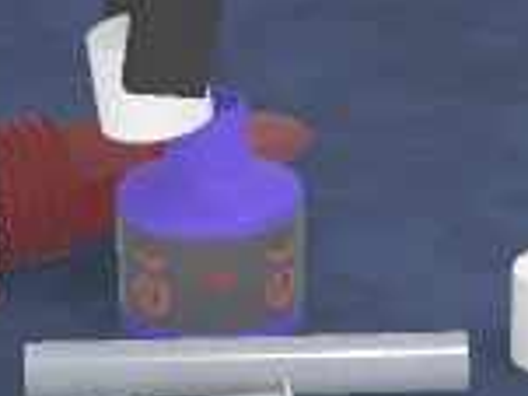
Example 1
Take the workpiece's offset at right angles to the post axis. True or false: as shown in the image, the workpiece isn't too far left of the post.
False

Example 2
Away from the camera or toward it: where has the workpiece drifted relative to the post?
Toward it

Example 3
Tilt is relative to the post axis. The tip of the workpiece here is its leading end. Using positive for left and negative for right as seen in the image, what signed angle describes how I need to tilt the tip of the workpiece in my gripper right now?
7°

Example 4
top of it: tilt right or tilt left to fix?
right

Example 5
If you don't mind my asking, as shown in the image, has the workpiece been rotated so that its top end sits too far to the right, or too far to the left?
Its top end sits 7° too far to the left.
